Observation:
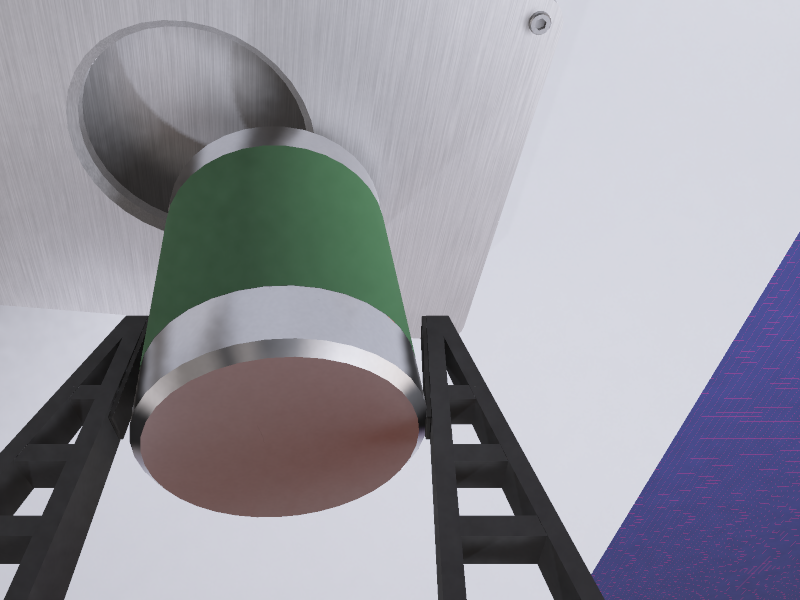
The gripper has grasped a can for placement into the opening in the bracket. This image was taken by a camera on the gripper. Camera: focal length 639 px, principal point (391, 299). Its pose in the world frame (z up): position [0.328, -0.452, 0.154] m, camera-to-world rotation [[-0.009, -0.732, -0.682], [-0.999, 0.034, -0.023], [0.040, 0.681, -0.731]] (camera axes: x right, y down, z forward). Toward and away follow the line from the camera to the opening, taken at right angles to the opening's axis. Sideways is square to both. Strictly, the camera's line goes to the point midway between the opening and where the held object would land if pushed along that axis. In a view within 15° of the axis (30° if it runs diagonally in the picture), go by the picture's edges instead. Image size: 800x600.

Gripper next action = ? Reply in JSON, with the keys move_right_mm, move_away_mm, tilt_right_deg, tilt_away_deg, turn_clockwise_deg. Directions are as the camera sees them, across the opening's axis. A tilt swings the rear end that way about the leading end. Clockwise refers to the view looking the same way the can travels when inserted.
{"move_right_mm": -23.4, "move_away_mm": -11.3, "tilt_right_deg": -6, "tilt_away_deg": 2, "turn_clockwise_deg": 0}

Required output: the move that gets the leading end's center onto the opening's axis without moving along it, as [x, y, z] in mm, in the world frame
[19.0, 17.7, 0.0]

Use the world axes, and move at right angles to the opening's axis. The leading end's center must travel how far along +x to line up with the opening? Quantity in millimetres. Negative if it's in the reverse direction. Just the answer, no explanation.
19.0

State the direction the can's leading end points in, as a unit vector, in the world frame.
[0.01, 0.11, -0.99]

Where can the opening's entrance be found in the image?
(194, 143)

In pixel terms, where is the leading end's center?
(277, 215)

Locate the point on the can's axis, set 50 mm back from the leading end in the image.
(282, 362)

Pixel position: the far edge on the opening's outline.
(178, 229)

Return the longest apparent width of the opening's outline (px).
241 px

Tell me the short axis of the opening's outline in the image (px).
192 px

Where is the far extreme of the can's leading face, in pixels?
(256, 284)

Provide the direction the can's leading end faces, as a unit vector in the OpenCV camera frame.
[-0.15, -0.68, 0.72]

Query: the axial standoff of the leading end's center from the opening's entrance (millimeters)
3.7 mm

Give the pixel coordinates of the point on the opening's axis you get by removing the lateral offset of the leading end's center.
(191, 151)

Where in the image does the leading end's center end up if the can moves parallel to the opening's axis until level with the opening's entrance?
(279, 207)
